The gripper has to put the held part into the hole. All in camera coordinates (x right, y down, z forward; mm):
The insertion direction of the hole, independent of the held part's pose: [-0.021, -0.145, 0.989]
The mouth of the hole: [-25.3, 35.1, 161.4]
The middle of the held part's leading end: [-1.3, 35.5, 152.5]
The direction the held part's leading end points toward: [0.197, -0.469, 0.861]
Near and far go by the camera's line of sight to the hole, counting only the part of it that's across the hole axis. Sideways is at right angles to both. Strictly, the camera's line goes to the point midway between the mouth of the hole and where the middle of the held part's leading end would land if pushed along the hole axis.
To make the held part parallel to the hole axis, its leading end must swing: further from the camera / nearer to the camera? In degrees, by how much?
further, 22°
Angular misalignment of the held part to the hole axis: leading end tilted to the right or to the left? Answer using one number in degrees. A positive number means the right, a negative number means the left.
+9
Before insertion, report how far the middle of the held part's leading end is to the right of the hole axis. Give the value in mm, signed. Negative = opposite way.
+23.3
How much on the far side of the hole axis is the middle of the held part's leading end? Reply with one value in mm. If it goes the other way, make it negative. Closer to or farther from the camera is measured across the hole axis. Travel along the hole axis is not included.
-5.0
